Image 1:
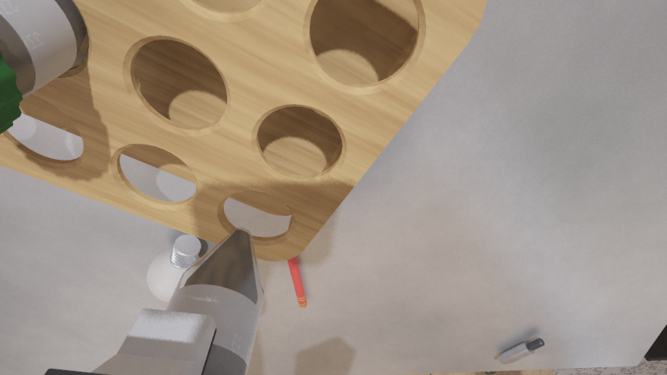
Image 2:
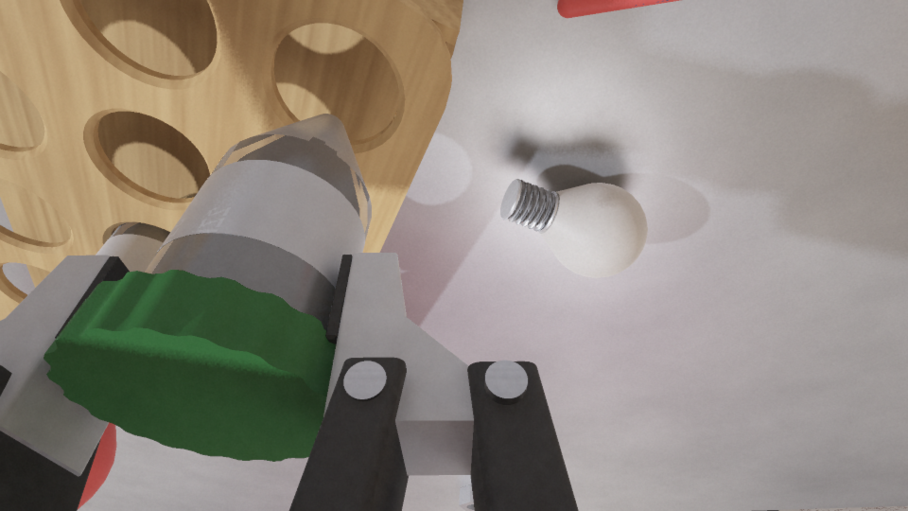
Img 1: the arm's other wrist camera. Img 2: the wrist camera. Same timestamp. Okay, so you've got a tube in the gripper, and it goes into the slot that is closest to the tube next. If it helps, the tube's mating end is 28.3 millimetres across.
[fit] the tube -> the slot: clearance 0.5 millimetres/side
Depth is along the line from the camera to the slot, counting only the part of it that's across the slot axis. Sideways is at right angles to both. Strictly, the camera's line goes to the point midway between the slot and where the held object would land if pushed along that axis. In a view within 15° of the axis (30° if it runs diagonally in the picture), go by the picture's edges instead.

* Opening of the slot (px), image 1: x=256, y=220
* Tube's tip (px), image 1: x=242, y=233
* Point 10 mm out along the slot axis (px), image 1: x=251, y=238
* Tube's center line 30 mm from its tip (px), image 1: x=218, y=302
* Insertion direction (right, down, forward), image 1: [0.07, -0.66, 0.75]
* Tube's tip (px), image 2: x=329, y=127
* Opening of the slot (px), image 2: x=334, y=93
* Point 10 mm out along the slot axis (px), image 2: x=323, y=116
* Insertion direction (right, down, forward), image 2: [0.07, -0.73, 0.68]
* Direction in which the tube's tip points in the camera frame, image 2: [0.07, -0.73, 0.68]
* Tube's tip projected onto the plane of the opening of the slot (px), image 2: x=337, y=109
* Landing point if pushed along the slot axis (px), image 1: x=247, y=218

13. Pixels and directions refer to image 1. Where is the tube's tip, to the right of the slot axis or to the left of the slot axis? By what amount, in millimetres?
Left, 3.9 mm

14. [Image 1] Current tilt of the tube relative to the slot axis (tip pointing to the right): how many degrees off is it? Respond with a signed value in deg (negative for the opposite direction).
0
